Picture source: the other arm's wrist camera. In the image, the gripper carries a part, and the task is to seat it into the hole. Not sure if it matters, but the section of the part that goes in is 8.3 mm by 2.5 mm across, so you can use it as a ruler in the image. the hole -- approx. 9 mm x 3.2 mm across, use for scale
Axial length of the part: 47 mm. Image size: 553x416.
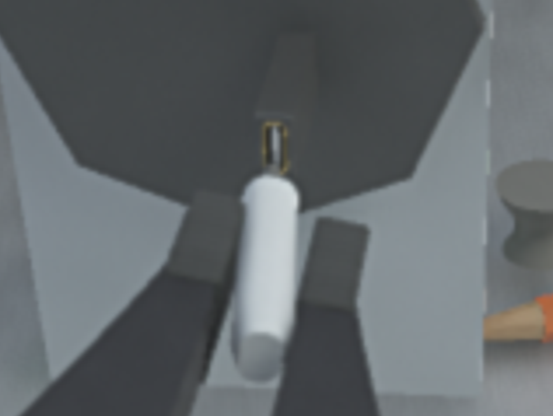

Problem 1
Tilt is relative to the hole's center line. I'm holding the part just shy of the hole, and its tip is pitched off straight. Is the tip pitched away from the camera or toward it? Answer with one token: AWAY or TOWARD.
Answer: AWAY

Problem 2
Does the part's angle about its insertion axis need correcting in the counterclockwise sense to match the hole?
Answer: Yes.

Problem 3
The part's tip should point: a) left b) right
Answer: b

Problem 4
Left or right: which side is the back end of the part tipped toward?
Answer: Right

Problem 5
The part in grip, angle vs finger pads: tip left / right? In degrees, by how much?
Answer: 7° left

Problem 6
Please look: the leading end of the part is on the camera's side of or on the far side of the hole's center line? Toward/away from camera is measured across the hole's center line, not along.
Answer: far side

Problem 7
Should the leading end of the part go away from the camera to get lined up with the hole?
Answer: no
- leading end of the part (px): (270, 186)
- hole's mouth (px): (275, 147)
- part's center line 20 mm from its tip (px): (266, 251)
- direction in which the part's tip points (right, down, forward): [-0.08, -0.50, 0.86]
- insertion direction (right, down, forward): [0.05, -0.56, 0.83]
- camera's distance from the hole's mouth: 25.4 cm
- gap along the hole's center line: 6.7 mm
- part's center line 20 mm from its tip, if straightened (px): (249, 258)
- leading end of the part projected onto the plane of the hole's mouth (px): (276, 163)
